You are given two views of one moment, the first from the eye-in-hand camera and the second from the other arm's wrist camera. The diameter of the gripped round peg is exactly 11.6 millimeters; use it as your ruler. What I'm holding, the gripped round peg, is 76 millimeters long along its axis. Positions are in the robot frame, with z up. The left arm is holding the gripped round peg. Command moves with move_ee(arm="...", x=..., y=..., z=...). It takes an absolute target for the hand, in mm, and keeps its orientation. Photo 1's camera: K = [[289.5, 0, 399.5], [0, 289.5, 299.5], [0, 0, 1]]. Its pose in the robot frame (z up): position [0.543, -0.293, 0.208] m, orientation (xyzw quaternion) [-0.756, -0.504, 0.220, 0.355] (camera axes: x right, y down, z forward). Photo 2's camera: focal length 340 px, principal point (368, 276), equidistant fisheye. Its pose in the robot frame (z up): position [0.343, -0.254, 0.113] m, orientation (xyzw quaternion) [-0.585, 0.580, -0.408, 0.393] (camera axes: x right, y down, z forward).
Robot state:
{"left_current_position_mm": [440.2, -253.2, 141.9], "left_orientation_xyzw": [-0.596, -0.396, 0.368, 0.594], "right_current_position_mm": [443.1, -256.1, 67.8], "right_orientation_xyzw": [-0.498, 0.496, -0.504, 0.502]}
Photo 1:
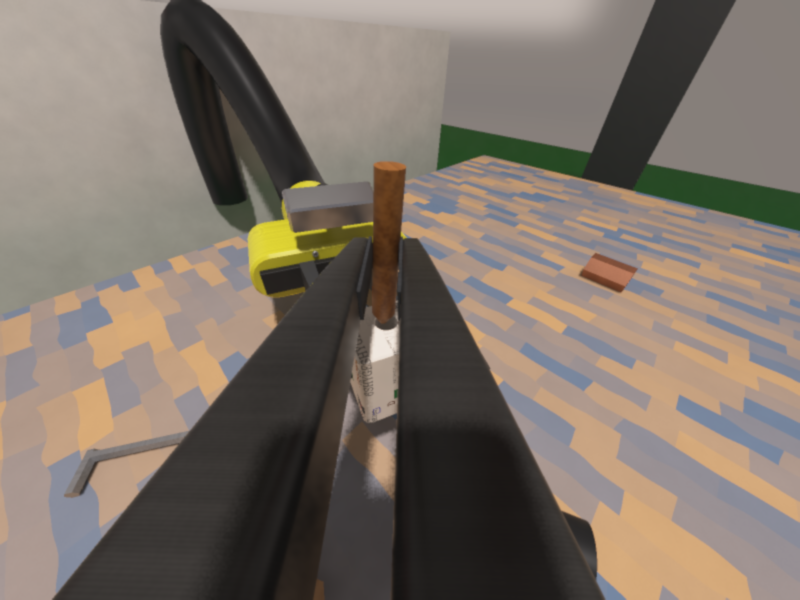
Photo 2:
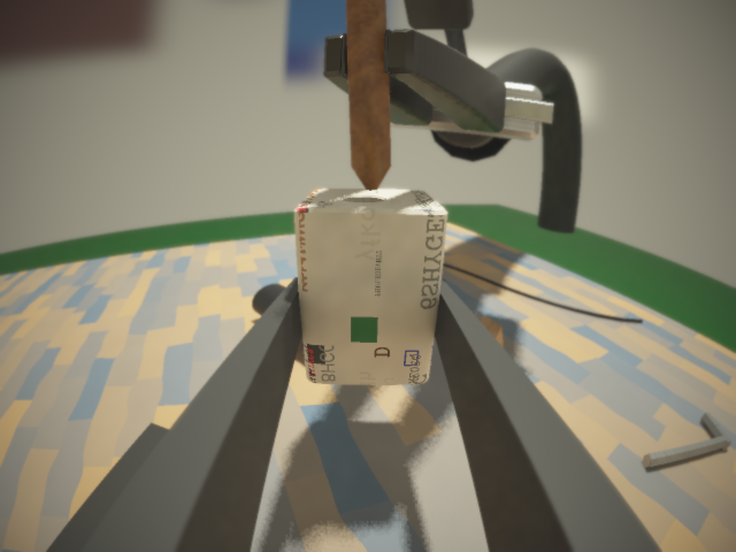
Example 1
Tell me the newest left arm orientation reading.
[-0.596, -0.396, 0.368, 0.594]
